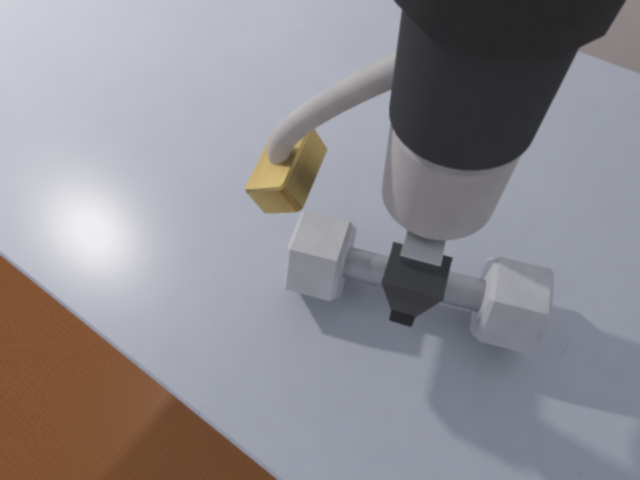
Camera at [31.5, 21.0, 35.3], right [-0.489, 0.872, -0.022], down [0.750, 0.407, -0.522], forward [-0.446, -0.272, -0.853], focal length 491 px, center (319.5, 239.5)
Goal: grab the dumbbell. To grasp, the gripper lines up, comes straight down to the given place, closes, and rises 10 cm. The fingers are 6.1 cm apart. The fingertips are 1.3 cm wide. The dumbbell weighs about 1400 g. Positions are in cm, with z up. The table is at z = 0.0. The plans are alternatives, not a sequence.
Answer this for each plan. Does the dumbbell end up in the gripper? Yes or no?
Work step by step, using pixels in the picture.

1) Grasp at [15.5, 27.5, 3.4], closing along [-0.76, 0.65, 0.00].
Open fingertips: [492, 366] and [572, 334]
Their height above the table: 3.4 cm
Way in: clear.
The fingers overlap it by 1.2 cm from their tips.
They meet a corner or a slope.
That's too steep for friction to hold.
Answer: No

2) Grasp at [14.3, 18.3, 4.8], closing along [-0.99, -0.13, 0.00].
Open fingertips: [402, 304] and [426, 232]
Their height above the table: 4.8 cm
Way in: clear.
Between the pads: nothing. They close 0.6 cm short of it.
Answer: No
